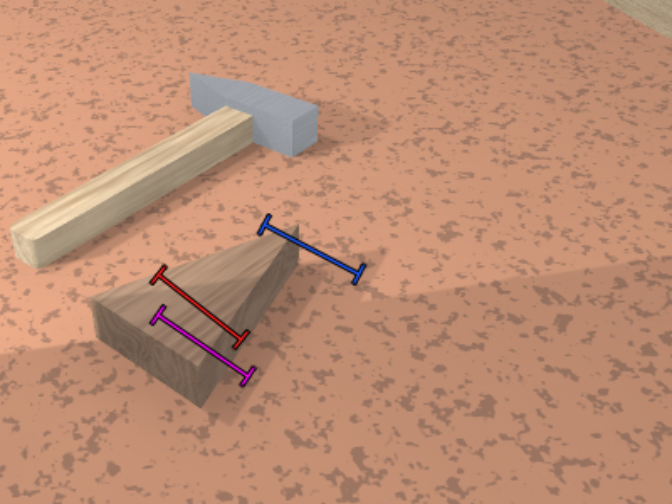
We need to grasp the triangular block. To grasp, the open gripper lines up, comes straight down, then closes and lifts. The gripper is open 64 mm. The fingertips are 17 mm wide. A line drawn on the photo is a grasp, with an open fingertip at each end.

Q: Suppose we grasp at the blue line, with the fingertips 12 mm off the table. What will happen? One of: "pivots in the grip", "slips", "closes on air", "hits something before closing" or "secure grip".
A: secure grip
